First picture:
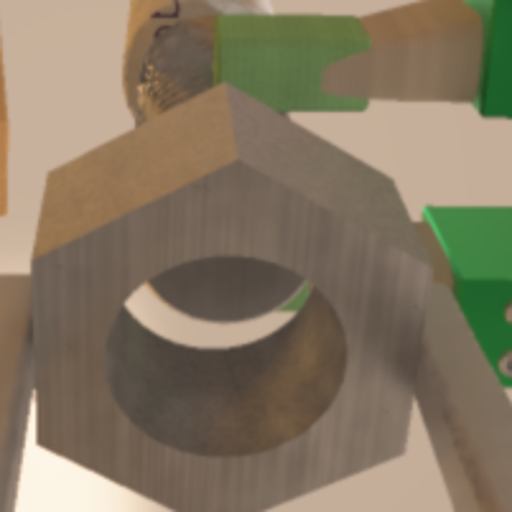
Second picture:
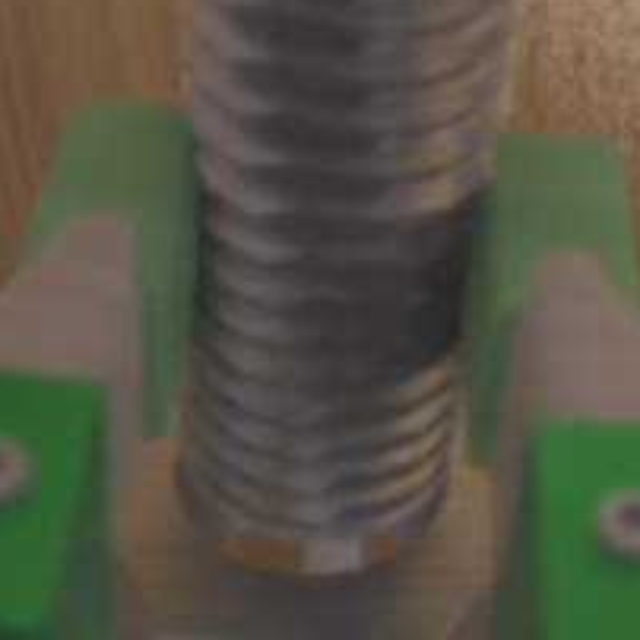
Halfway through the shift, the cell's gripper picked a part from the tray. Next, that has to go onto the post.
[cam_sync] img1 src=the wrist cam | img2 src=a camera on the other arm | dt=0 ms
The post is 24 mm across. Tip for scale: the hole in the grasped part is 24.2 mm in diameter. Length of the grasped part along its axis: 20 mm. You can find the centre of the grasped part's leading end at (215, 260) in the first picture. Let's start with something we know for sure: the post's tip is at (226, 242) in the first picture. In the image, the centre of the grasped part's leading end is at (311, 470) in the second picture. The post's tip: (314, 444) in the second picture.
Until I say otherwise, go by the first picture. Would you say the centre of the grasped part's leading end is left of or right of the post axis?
Left

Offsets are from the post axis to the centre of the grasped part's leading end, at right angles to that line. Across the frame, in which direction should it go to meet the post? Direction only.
right

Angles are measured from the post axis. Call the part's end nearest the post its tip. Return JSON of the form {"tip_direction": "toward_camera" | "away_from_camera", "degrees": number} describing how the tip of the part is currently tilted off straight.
{"tip_direction": "toward_camera", "degrees": 4}

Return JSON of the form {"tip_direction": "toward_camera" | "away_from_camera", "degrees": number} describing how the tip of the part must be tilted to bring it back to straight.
{"tip_direction": "away_from_camera", "degrees": 4}

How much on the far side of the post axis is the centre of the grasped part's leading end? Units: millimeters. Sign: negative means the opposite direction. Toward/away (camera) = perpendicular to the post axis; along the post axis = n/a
0

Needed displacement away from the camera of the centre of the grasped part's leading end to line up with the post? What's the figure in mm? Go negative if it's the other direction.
0

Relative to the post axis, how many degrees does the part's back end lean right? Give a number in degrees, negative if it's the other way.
0

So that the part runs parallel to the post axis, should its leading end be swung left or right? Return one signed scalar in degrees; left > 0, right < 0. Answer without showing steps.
0
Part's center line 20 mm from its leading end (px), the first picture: (225, 359)
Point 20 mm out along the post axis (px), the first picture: (236, 323)
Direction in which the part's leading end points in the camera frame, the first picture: [0.03, -0.45, 0.89]
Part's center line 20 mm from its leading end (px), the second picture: (312, 603)
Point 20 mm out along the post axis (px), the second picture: (301, 581)
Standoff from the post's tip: 5 mm
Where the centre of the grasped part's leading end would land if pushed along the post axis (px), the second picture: (314, 431)
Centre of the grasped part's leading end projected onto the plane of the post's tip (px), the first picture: (213, 241)
